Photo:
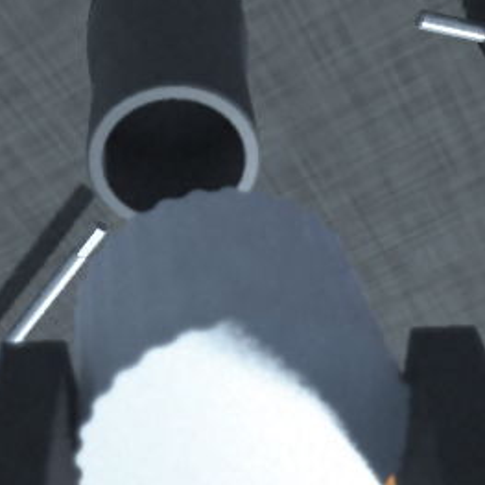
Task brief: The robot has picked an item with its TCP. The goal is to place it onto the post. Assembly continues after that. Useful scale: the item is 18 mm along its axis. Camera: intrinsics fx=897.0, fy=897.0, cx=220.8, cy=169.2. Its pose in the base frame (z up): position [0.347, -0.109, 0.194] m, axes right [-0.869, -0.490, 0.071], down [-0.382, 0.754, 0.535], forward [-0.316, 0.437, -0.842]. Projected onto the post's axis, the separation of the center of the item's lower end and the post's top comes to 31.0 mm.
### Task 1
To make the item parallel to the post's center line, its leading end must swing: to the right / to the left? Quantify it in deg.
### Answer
Right, 4°
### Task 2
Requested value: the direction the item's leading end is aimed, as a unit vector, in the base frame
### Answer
[0.05, 0.07, -1.00]
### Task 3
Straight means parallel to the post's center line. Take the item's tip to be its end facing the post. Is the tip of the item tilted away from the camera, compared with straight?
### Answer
Yes
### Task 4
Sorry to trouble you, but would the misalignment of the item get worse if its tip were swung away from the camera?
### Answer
Yes
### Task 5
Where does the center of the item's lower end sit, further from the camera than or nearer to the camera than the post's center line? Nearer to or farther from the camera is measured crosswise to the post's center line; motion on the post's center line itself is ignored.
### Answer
Nearer
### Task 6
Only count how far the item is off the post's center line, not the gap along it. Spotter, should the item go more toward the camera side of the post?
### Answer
No
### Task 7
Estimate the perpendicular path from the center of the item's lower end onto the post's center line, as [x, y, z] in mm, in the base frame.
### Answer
[1.4, 4.1, 0.0]
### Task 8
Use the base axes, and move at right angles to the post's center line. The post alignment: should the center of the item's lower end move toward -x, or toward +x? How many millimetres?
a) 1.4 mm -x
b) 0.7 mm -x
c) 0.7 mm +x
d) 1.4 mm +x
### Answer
d
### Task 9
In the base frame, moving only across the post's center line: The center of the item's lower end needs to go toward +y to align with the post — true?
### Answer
Yes
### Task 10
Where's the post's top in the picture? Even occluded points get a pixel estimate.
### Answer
(174, 162)
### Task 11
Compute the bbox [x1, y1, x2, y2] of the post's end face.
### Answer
[89, 86, 257, 230]
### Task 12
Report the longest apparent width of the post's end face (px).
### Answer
169 px
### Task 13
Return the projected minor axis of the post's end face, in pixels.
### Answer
143 px
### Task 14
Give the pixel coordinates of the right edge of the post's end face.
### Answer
(258, 155)
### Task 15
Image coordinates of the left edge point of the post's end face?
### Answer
(89, 168)
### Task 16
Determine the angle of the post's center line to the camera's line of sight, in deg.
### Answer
32°
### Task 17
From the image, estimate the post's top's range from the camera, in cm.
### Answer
11.3 cm
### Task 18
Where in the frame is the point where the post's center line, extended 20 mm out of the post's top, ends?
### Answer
(179, 261)
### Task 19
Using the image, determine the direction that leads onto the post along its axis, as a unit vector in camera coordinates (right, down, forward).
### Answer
[-0.07, -0.53, 0.84]
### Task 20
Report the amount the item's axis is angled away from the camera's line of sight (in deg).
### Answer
40°
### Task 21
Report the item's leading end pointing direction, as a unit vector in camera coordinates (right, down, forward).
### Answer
[-0.15, -0.50, 0.85]
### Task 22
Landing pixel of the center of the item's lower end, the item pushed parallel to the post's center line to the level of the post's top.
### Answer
(200, 141)
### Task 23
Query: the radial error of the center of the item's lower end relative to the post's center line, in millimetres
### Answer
4.4 mm
